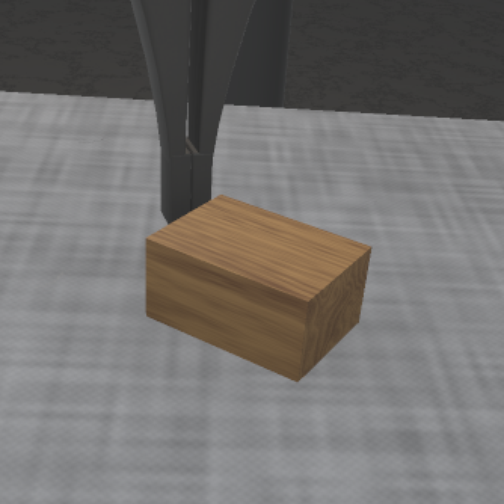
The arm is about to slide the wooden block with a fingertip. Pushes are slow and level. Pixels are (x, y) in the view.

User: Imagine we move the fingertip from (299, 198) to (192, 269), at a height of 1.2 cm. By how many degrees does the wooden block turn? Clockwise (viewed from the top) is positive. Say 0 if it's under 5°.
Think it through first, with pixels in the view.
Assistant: In the view, it goes mostly left.
The center of mass is at (256, 282).
The push's line passes above the center of mass.
Pushing left, above the center of mass, turns it counterclockwise.
Answer: -46
